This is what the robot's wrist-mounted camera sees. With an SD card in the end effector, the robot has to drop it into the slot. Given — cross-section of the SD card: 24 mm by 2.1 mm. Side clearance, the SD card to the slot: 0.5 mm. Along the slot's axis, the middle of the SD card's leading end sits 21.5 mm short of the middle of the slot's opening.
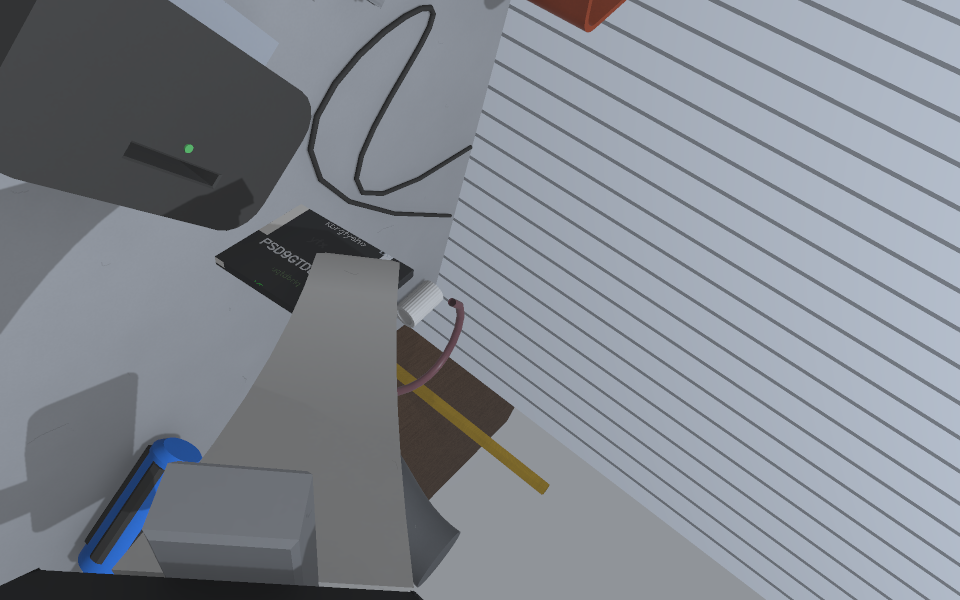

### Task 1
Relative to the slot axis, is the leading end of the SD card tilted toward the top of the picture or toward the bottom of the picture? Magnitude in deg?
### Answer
Down, 5 deg

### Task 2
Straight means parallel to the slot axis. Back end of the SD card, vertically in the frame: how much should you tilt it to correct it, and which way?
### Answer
5°, down

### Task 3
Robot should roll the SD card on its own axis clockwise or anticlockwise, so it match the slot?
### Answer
clockwise

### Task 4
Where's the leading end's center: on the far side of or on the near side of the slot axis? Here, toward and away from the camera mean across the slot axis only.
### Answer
Far side

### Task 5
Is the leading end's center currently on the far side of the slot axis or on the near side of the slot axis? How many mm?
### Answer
Far side, 7 mm

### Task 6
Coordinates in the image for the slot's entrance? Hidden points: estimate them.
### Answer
[176, 167]

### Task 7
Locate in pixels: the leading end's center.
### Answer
[260, 232]

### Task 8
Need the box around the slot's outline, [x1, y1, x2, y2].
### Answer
[124, 143, 220, 187]

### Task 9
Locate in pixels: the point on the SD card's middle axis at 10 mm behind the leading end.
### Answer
[295, 253]

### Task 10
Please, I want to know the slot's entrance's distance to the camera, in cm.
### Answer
15.2 cm

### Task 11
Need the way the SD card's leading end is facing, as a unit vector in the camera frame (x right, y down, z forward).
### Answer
[-0.83, -0.48, 0.29]

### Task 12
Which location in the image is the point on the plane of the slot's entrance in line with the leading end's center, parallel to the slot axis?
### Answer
[194, 180]

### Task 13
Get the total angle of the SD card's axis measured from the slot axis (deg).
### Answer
6 deg
